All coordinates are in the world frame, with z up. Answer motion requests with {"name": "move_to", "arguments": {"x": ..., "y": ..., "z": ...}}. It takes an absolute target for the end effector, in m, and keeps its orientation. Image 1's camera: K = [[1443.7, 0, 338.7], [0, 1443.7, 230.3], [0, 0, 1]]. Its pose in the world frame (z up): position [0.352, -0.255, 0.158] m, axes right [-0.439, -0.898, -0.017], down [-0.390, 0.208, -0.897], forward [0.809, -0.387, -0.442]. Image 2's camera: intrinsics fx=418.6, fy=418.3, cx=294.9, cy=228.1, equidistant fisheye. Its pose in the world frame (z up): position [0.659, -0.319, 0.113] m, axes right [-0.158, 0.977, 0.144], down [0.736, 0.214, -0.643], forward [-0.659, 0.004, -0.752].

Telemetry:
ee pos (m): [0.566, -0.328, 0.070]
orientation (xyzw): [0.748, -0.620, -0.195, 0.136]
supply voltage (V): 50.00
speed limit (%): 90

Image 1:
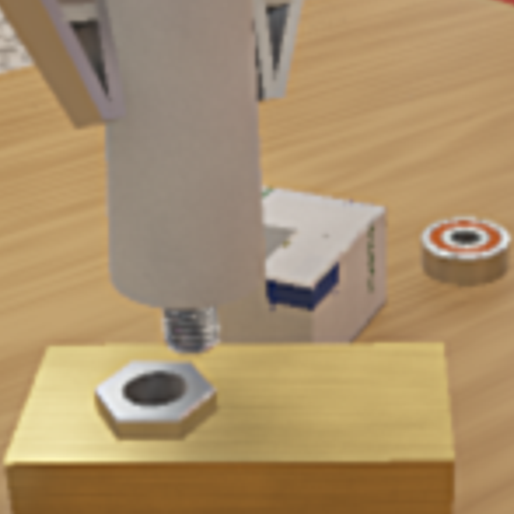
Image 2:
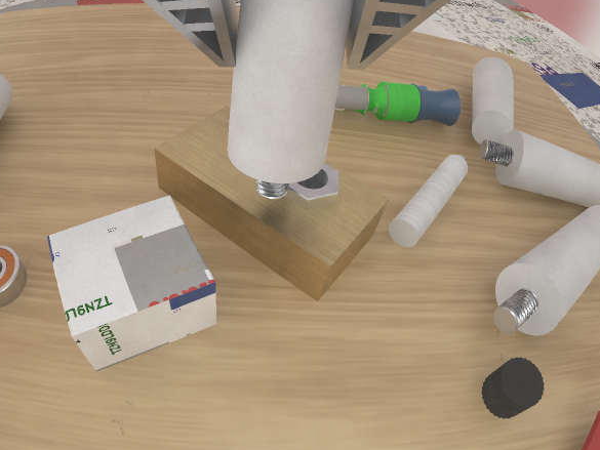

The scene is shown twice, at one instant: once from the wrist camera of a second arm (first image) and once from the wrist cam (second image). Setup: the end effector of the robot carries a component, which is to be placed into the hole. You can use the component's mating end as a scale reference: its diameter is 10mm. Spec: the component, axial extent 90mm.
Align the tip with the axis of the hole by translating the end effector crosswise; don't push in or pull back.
{"name": "move_to", "arguments": {"x": 0.556, "y": -0.317, "z": 0.070}}
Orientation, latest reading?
[0.748, -0.620, -0.195, 0.136]
